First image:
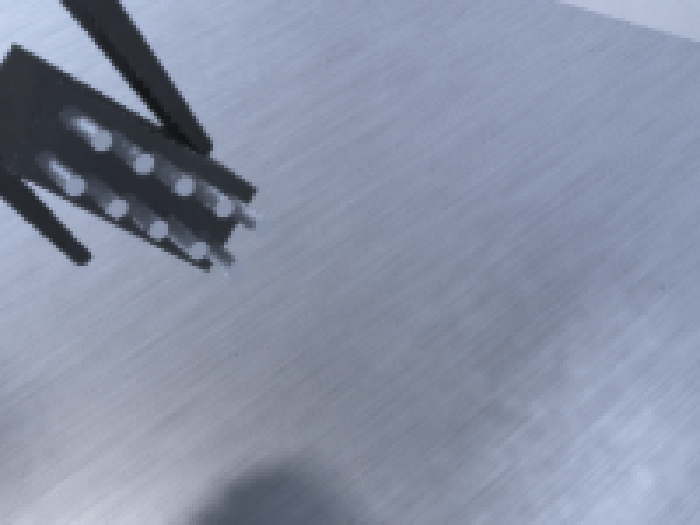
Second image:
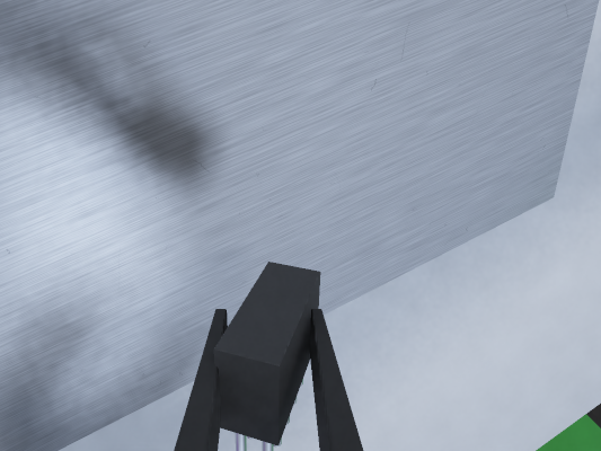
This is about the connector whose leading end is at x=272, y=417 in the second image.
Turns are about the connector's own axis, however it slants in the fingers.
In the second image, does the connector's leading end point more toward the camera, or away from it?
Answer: away
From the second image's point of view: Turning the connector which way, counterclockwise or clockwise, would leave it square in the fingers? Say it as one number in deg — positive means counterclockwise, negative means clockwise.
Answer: 19.1
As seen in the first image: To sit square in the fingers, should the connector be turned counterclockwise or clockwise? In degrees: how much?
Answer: clockwise, 19.1°
